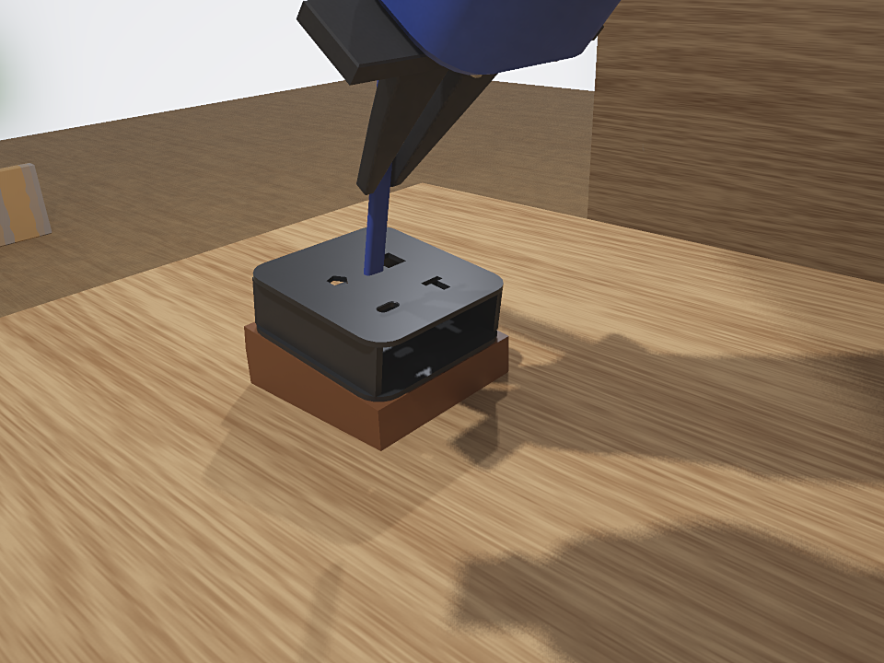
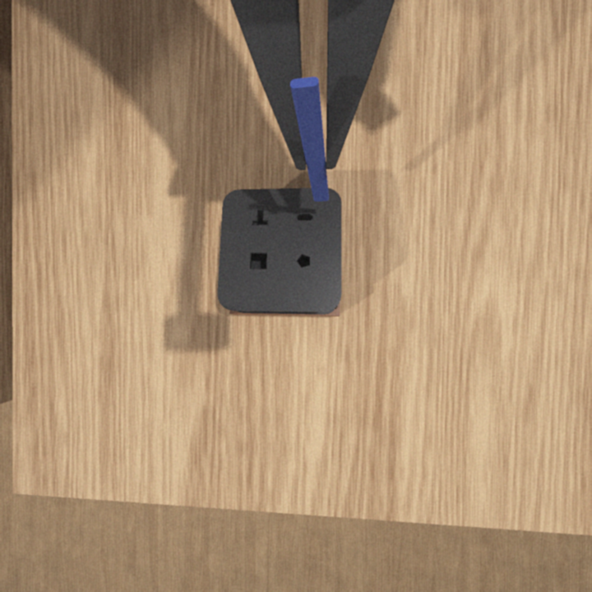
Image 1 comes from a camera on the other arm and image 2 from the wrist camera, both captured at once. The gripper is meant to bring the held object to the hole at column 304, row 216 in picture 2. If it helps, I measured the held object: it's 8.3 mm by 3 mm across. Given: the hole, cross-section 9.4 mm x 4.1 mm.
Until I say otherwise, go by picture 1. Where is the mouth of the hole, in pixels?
[387, 306]
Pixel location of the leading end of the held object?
[373, 272]
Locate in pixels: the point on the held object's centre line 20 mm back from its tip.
[377, 216]
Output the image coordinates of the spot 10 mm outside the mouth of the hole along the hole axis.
[388, 282]
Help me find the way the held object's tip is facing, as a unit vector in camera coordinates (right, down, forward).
[-0.11, 0.87, 0.47]
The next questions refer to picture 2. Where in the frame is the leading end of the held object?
[321, 198]
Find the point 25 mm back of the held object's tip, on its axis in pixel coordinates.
[317, 172]
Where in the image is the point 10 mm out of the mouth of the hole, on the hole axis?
[303, 209]
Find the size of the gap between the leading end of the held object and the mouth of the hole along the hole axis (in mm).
18.3
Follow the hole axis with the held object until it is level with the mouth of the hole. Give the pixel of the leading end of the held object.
[321, 213]
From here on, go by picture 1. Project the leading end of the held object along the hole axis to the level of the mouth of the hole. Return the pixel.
[372, 318]
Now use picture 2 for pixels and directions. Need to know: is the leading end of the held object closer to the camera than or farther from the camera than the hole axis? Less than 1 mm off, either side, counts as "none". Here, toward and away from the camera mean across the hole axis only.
farther
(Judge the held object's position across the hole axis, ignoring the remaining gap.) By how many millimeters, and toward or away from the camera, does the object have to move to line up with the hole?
1.3 mm toward the camera.
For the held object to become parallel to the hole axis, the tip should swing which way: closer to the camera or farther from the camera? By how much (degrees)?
0°
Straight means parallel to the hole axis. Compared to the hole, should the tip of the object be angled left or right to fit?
Left.
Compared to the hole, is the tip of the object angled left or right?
Right.
